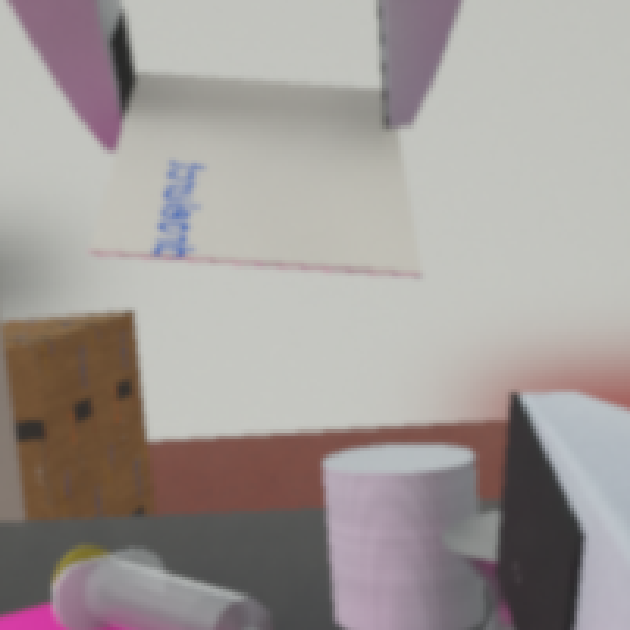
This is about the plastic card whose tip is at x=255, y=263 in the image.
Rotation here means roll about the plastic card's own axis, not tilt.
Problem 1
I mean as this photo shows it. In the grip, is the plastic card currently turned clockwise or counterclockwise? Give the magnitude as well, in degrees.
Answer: 10 degrees clockwise
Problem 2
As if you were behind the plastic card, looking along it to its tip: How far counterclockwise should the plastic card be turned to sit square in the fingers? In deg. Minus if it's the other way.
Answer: -10
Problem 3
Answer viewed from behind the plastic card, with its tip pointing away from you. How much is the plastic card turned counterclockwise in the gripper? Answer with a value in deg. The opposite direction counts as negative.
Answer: 10
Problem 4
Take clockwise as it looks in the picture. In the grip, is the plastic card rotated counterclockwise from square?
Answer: No
